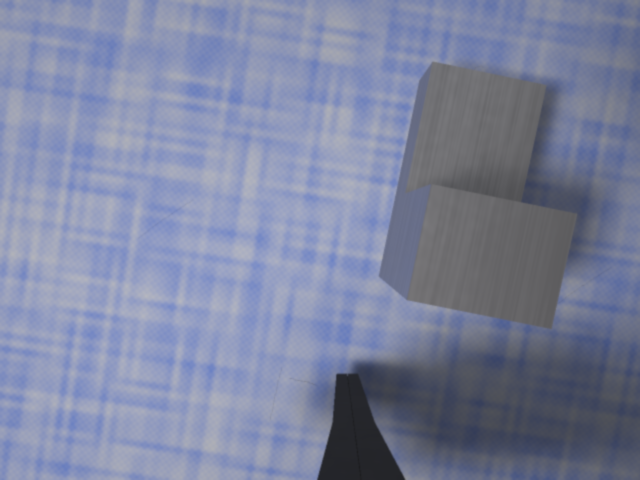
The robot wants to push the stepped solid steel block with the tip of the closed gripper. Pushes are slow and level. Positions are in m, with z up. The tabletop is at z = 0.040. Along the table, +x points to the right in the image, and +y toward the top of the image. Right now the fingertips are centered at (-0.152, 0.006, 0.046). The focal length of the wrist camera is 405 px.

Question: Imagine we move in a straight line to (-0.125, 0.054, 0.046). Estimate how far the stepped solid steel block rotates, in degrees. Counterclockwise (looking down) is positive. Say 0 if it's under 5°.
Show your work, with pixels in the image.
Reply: The push goes from (346, 389) to (421, 259).
In the image, it goes mostly up.
The center of mass is at (461, 211). Projected to the push's height, it's at (448, 213).
The push's line passes through the center of mass.
Pushing up, through the center of mass, slides it with almost no turn.
Answer: 0

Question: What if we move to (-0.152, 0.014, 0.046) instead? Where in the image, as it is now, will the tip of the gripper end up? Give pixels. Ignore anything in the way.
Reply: (346, 367)

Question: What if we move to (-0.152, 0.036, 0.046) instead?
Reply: (346, 306)
